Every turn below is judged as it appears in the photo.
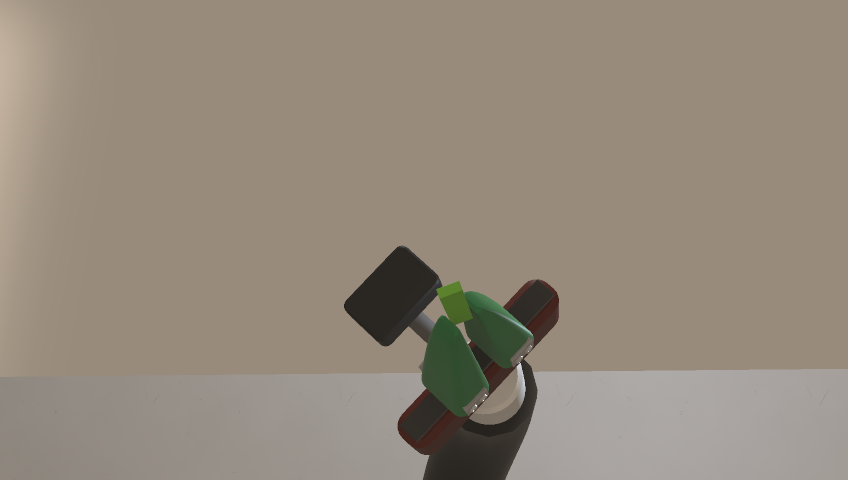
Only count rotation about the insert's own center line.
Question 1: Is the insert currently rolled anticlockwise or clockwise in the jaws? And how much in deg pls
Clockwise, 26.5°
